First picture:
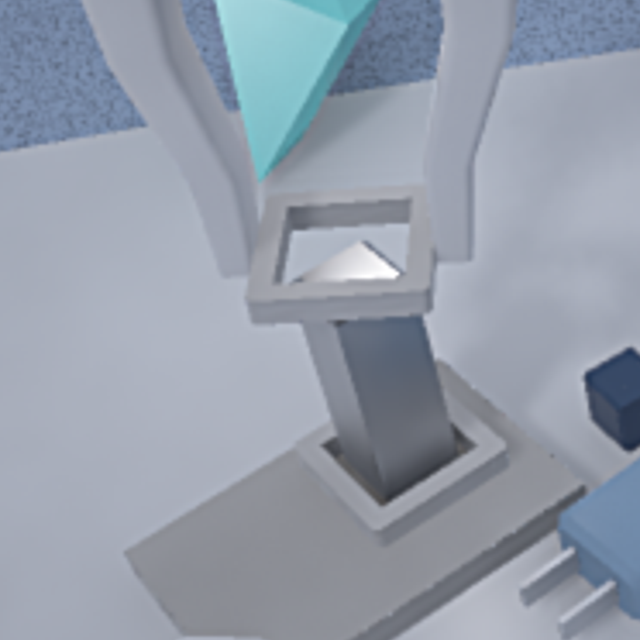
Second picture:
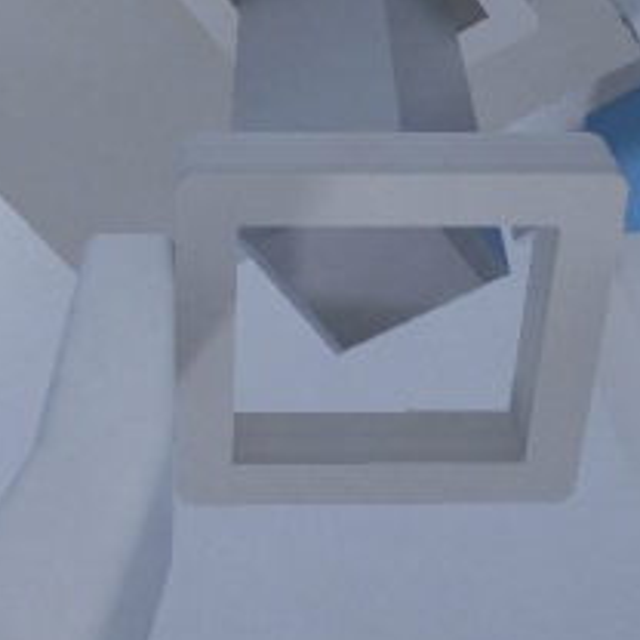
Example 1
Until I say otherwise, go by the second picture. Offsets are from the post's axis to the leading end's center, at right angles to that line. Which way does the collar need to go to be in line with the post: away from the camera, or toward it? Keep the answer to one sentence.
It needs to go toward the camera.
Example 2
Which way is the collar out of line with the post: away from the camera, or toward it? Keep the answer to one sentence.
It is out of line away from the camera.
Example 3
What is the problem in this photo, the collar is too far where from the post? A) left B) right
B
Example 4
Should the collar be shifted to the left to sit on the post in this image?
Yes
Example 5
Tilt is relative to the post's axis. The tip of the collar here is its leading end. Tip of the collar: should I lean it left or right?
Right.
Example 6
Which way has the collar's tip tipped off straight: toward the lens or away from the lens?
Away from the lens, by 2°.
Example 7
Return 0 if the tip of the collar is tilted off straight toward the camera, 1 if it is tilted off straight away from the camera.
1
